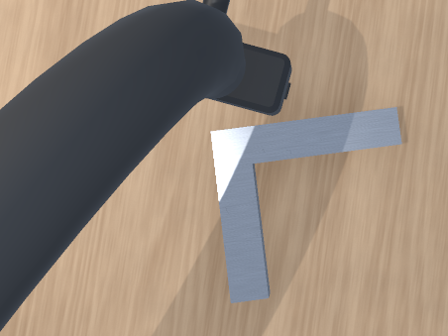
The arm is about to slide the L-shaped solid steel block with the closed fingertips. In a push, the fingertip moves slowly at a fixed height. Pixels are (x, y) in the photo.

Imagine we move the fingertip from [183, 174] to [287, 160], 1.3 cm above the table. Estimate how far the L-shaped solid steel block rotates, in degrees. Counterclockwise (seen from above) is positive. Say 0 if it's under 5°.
-19
